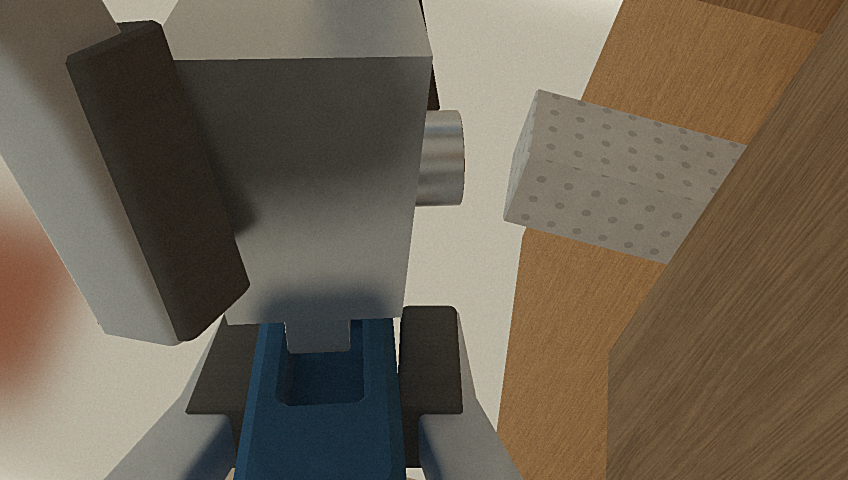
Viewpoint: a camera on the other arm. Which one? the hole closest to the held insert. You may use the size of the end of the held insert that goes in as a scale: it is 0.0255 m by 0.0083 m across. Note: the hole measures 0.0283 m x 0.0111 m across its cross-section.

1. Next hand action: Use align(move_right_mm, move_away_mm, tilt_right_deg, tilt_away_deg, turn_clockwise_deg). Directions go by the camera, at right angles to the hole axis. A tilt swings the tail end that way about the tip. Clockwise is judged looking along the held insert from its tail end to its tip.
align(0.0, 0.0, 0, 4, 0)
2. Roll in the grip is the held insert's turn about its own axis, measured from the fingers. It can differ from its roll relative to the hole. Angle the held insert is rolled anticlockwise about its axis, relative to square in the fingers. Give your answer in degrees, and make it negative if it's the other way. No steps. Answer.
30
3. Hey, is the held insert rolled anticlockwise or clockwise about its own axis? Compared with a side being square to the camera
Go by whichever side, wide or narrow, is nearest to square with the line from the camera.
clockwise
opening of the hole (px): [325, 335]
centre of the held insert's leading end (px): [322, 295]
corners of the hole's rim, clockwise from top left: [294, 285], [361, 282], [364, 396], [281, 401]
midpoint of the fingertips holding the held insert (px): [303, 196]
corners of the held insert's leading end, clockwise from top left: [299, 249], [348, 247], [349, 351], [290, 353]
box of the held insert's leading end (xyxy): [290, 247, 349, 353]
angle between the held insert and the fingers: 12°
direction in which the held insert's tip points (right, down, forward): [-0.02, 0.82, 0.57]
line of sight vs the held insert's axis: 52°
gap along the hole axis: 7.3 mm
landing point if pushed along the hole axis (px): [325, 335]
